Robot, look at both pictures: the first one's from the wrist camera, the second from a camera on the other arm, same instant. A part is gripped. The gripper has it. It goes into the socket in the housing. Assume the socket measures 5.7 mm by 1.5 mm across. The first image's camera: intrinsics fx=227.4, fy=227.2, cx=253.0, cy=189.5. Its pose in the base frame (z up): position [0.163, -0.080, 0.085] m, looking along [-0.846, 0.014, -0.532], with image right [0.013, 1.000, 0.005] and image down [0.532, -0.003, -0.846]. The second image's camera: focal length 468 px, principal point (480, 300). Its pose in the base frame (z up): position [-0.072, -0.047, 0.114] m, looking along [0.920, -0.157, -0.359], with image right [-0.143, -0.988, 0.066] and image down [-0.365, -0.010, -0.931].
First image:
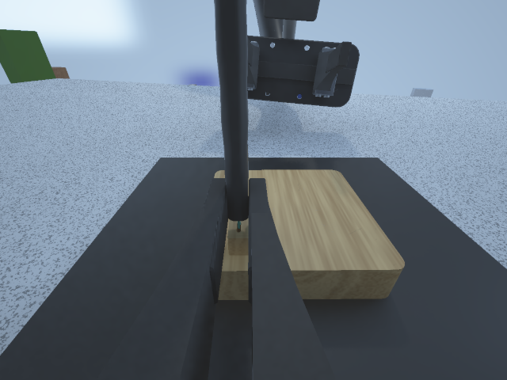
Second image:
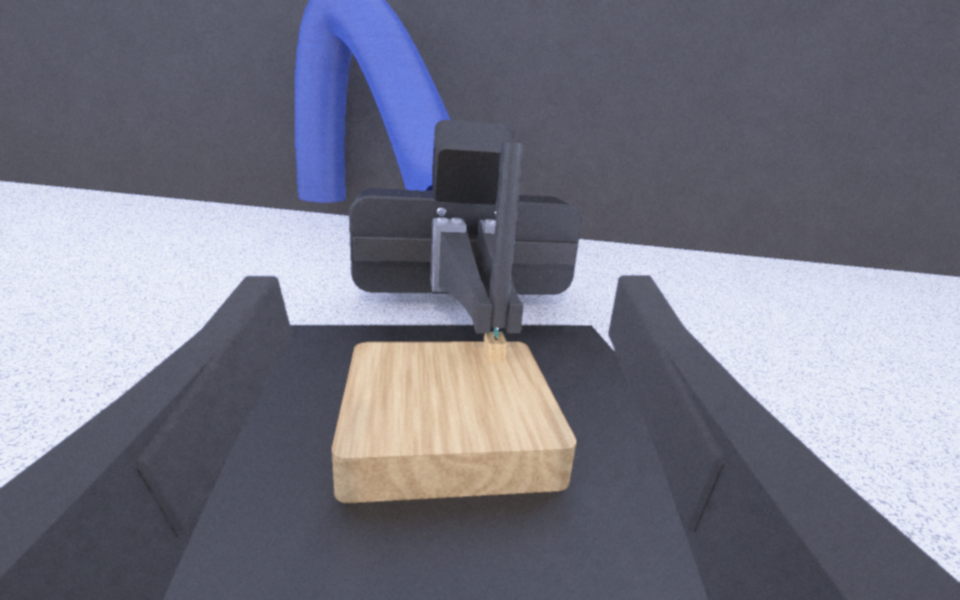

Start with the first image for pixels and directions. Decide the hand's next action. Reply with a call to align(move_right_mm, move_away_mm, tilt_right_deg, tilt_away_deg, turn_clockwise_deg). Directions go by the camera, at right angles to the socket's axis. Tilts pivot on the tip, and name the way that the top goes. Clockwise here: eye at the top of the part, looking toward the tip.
align(-0.2, -0.2, 0, 0, 0)
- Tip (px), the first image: (239, 224)
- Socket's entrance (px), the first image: (238, 226)
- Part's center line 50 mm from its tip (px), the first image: (233, 66)
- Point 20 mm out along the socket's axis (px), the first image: (237, 178)
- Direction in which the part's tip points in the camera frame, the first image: [0.00, 0.85, 0.53]
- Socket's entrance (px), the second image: (495, 337)
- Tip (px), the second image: (495, 335)
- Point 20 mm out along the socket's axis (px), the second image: (499, 292)
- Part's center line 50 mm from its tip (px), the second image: (506, 215)
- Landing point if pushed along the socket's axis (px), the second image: (495, 337)
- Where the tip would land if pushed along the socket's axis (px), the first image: (239, 226)
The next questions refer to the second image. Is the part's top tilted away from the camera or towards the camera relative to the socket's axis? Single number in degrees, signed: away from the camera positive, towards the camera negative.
0.0
